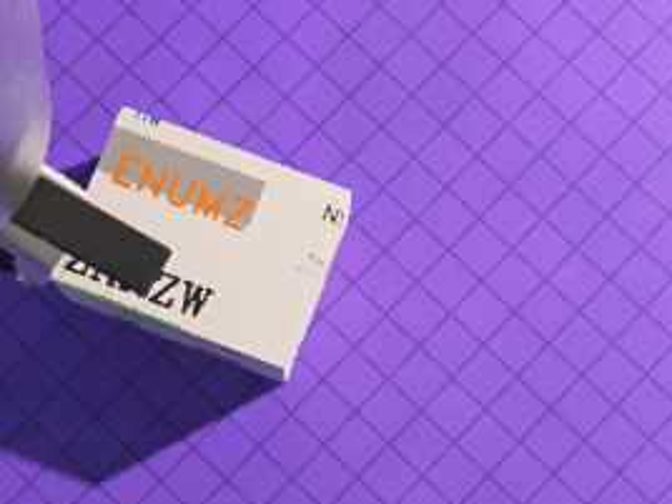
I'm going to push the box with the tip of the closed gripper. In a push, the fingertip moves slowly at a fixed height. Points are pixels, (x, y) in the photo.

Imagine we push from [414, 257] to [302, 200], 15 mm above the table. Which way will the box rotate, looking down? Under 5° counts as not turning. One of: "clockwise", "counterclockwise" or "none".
counterclockwise

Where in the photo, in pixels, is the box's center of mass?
[206, 248]
